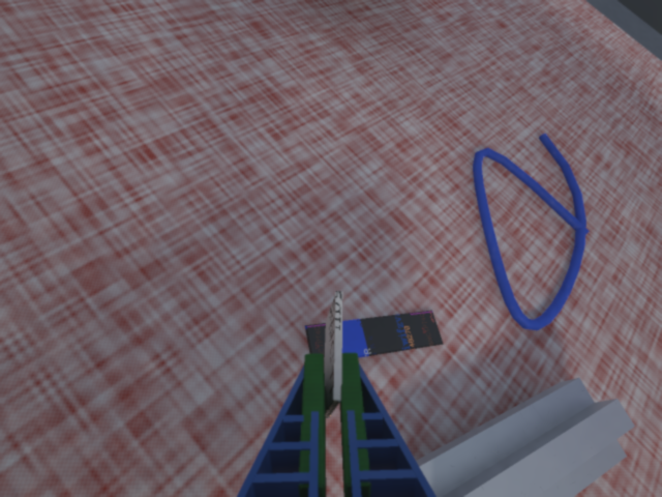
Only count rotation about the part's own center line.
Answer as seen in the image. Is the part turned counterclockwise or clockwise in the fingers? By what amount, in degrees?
9 deg clockwise
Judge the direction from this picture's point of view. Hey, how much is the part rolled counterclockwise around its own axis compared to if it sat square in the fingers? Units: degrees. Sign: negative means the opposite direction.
-9
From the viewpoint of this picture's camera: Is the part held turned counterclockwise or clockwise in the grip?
clockwise
